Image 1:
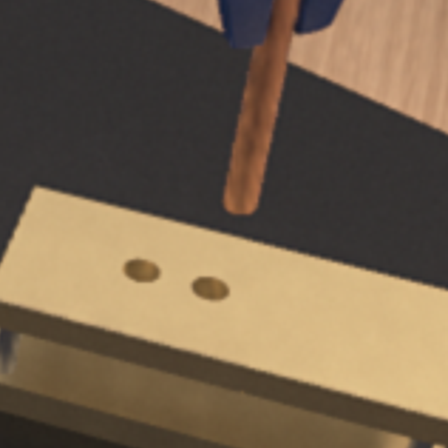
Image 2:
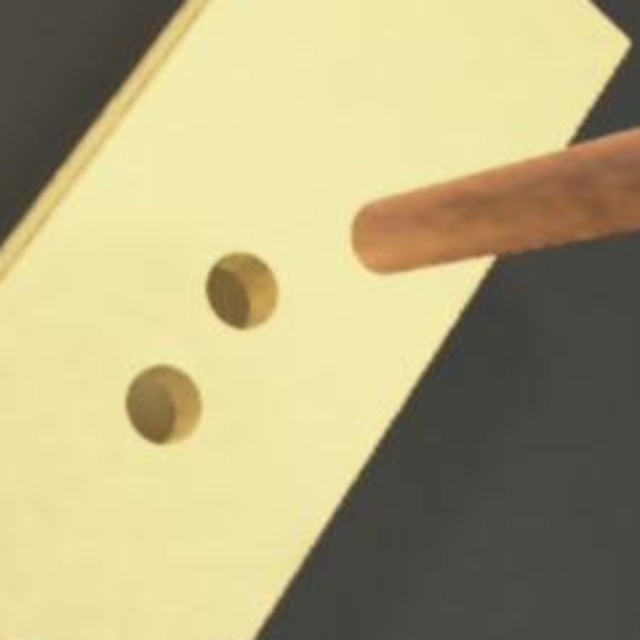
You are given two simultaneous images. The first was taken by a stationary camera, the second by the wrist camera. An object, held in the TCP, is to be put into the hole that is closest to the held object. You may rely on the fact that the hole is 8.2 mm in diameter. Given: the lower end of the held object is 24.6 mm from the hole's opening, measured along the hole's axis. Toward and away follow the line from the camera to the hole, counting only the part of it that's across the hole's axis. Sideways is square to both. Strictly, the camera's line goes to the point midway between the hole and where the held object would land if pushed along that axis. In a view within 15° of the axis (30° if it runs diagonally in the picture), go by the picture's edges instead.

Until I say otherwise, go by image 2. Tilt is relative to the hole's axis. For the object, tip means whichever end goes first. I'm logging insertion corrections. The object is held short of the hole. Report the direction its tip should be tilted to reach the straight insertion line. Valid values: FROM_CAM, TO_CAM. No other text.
FROM_CAM
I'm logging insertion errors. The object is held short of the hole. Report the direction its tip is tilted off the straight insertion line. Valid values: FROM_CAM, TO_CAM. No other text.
TO_CAM
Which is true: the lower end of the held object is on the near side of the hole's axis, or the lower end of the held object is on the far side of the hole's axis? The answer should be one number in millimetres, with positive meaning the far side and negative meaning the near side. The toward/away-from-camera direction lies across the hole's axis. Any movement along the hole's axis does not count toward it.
+2.7
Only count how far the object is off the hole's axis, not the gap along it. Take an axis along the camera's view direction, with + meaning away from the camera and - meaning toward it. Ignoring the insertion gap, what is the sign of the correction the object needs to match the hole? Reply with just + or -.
-
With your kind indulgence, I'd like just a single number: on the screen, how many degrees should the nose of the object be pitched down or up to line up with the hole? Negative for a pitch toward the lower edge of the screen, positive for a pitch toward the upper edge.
-6.8°
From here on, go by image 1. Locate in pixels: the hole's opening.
(210,288)
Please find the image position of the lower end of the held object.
(239,203)
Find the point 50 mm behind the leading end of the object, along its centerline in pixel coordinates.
(279,9)
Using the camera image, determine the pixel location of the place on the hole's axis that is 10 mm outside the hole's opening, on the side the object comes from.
(219,251)
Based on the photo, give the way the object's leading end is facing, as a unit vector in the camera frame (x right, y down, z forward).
[0.02, 0.68, 0.74]
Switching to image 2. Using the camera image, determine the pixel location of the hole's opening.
(242,290)
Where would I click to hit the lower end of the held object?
(382,237)
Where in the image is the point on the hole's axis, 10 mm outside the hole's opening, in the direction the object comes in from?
(283,271)
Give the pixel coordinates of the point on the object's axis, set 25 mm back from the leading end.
(574,194)
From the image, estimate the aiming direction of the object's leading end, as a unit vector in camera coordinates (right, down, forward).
[-0.43, -0.01, 0.90]
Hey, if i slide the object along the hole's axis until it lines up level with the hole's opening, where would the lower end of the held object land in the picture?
(268,289)
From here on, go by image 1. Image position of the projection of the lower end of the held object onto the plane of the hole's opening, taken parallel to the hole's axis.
(217,296)
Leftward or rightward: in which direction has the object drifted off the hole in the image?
Rightward
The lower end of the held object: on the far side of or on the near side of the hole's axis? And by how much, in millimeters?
near side, 2.3 mm
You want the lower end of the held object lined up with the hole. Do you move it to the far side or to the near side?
far side
